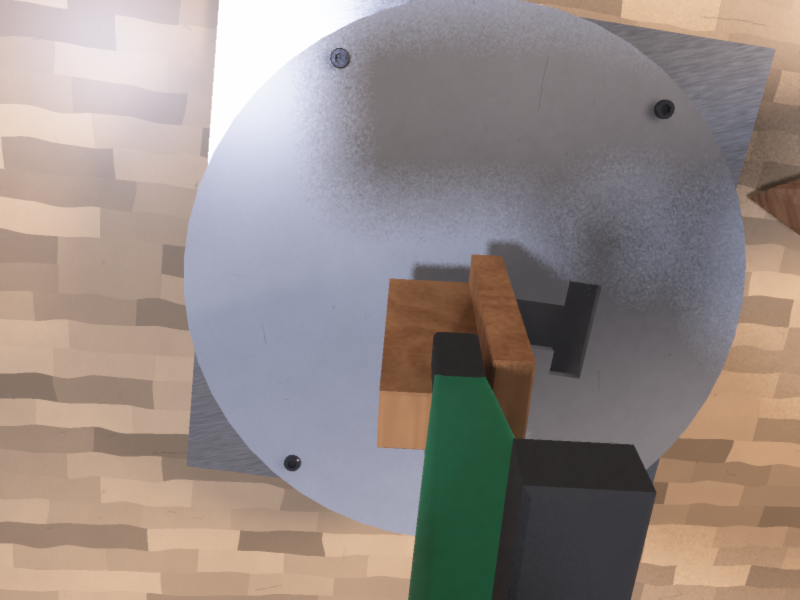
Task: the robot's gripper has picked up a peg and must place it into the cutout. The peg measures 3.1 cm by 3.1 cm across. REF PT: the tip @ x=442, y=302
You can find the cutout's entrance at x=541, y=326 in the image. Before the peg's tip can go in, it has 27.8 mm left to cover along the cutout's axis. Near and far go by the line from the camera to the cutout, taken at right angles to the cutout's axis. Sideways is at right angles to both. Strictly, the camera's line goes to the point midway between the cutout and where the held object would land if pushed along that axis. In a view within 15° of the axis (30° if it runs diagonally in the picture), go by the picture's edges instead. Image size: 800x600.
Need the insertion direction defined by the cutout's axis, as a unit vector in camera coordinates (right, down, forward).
[-0.01, -0.29, 0.96]
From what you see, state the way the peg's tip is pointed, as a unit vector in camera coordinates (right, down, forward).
[0.02, -0.40, 0.91]
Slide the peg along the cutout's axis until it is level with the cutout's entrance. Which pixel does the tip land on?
x=436, y=278
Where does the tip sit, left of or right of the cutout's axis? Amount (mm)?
Left, 25 mm
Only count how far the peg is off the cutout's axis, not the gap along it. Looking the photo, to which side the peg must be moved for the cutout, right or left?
Right
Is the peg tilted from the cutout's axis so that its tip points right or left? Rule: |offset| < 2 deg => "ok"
Right
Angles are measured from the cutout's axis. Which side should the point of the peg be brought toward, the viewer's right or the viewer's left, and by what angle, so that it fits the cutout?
The viewer's left, 5°
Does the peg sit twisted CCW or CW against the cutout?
It sits twisted 6° CCW.
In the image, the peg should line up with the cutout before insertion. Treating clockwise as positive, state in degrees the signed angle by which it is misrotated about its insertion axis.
-6°
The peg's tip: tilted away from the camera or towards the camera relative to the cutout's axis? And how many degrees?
Towards, 6 deg
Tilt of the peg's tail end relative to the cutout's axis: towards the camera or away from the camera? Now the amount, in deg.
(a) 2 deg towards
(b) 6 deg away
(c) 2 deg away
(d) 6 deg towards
b
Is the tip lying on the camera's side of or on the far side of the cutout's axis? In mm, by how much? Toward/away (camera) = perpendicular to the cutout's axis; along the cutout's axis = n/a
Camera's side, 30 mm
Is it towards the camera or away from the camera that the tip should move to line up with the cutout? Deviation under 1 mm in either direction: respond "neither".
Away
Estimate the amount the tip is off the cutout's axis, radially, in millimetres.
39 mm
